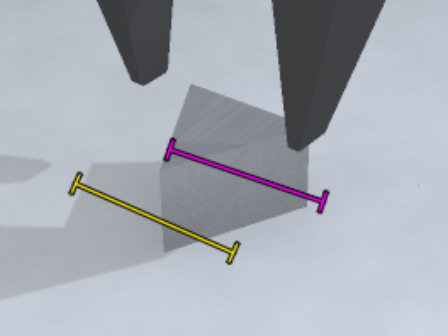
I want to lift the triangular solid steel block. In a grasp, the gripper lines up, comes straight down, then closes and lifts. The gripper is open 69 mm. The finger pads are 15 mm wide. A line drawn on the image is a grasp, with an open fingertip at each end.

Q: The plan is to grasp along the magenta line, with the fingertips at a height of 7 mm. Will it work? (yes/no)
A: yes
